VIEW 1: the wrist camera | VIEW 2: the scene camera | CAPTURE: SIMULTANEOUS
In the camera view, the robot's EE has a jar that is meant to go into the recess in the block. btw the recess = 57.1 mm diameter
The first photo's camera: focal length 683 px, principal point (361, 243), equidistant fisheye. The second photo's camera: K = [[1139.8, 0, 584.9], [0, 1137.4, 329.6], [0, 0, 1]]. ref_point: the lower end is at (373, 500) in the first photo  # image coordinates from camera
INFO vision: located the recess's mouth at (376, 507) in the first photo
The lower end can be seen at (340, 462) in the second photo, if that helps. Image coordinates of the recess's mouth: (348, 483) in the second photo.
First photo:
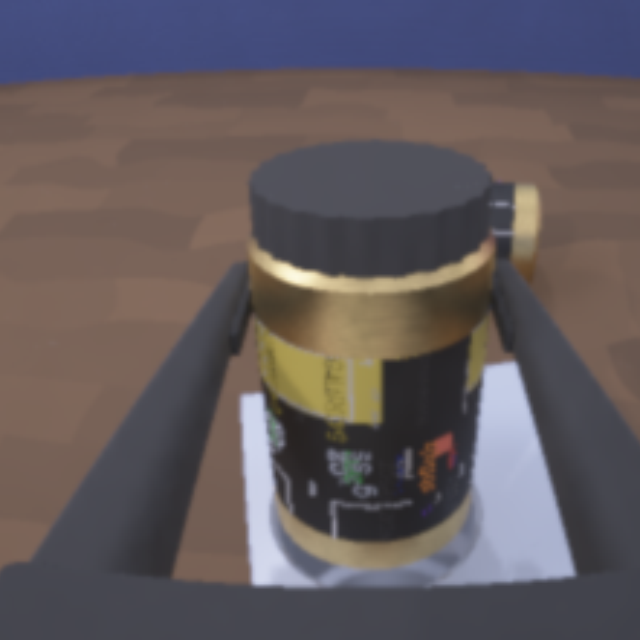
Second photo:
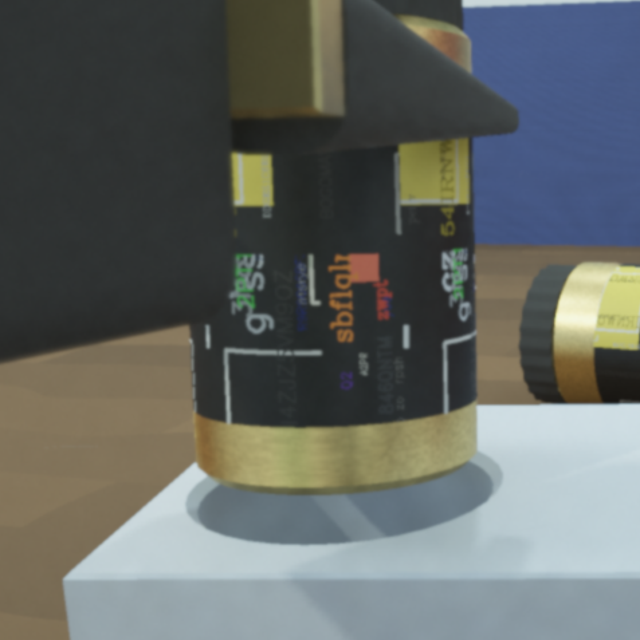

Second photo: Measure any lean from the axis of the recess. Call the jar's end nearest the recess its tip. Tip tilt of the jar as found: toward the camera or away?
As found, the tip is tilted 5° toward the camera.
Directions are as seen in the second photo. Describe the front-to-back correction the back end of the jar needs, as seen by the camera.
Leaning toward the camera
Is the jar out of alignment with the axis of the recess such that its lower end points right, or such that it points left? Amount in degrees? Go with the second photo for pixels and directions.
left, 2°
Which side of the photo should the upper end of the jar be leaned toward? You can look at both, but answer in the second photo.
The left.
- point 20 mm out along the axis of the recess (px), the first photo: (376, 462)
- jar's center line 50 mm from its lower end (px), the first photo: (372, 352)
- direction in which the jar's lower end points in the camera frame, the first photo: [0.01, 0.91, 0.41]
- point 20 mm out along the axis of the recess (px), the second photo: (341, 385)
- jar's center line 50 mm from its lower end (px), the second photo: (332, 206)
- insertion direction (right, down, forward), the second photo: [0.02, 0.98, 0.21]
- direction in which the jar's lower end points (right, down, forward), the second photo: [0.01, 0.99, 0.12]
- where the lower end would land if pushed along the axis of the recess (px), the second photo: (342, 484)
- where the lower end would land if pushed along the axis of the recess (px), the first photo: (373, 510)
